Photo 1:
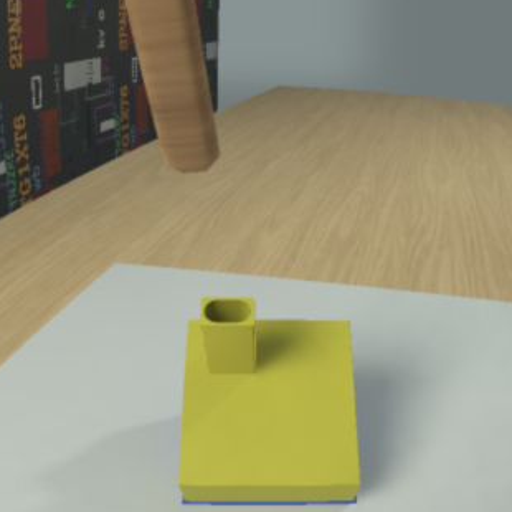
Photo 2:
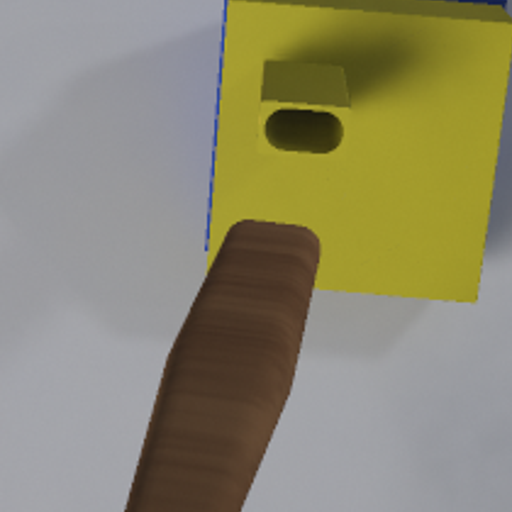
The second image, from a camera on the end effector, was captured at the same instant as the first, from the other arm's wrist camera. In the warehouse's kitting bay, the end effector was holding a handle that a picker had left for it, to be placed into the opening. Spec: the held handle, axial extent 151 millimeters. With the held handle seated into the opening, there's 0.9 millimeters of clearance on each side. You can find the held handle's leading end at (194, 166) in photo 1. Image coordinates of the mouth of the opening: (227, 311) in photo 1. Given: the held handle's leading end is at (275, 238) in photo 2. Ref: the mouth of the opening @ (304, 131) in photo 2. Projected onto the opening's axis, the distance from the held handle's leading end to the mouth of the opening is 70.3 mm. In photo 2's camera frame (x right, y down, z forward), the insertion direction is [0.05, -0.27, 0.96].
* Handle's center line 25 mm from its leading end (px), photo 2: (257, 289)
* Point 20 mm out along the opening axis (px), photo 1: (224, 279)

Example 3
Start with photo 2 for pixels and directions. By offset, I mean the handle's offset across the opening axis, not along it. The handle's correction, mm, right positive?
5.6 mm

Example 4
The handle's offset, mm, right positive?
-5.6 mm
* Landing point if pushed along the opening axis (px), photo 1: (211, 306)
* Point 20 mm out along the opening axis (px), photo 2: (305, 159)
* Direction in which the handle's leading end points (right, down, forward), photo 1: [0.02, 0.55, 0.83]

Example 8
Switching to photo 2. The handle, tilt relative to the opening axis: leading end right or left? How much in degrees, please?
5 degrees right

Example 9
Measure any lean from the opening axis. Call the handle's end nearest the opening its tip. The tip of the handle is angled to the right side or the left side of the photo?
It is angled to the right side.
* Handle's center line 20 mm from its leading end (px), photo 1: (181, 107)

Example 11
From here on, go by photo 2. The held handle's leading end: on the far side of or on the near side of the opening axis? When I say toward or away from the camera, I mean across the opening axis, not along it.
Near side

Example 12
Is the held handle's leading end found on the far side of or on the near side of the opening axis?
Near side
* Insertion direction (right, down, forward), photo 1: [-0.09, 0.50, 0.86]
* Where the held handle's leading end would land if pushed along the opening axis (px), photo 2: (277, 119)

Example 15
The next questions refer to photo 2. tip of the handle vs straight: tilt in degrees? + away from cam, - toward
+4°

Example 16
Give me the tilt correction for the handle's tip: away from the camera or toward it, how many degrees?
Toward the camera, 4°
